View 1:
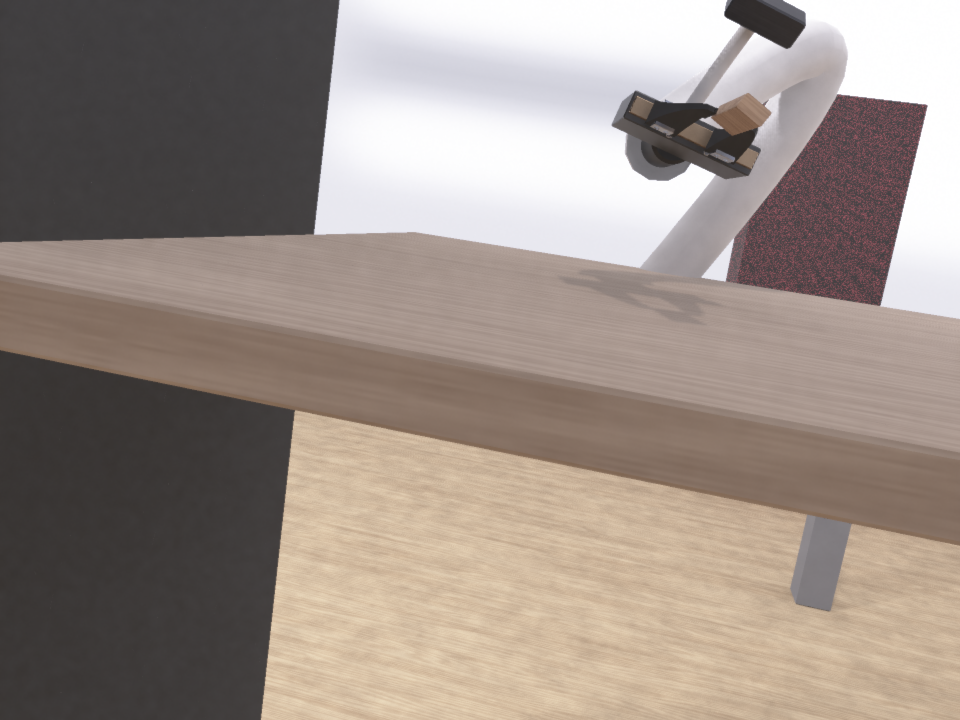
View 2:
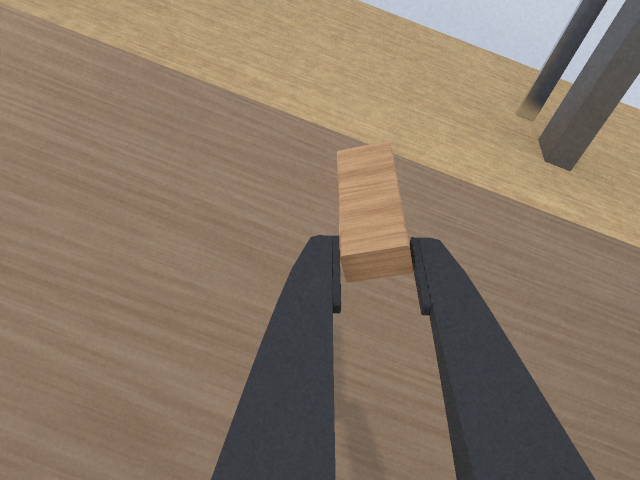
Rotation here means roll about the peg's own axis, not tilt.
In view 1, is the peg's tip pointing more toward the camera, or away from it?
toward

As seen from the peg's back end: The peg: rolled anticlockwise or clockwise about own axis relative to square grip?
anticlockwise
